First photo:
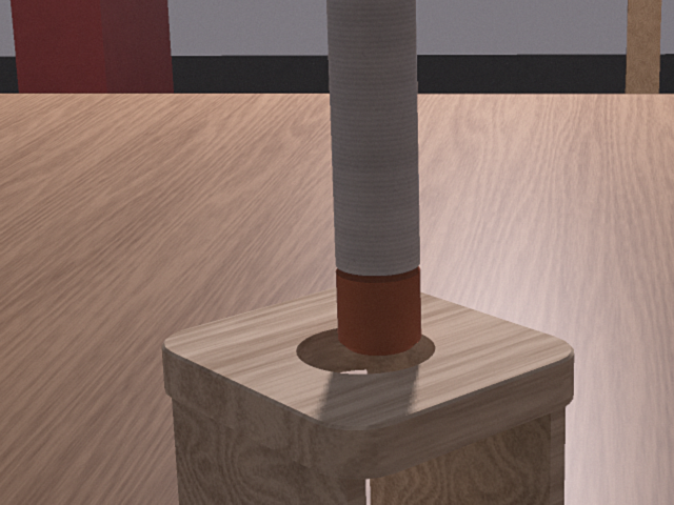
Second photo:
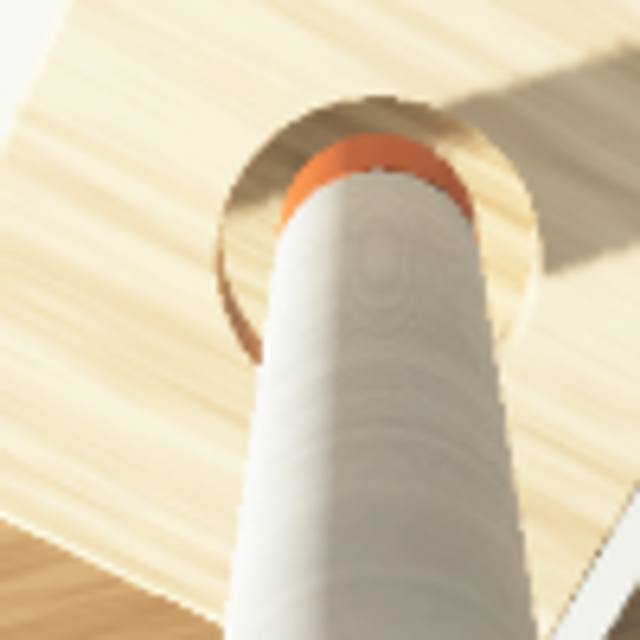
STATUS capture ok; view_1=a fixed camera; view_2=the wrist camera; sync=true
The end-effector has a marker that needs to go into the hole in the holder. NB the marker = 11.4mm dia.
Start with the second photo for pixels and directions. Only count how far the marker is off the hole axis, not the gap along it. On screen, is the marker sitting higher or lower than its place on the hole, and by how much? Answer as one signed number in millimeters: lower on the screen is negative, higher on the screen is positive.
+2 mm
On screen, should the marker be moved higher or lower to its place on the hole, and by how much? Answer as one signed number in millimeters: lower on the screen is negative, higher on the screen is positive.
-2 mm
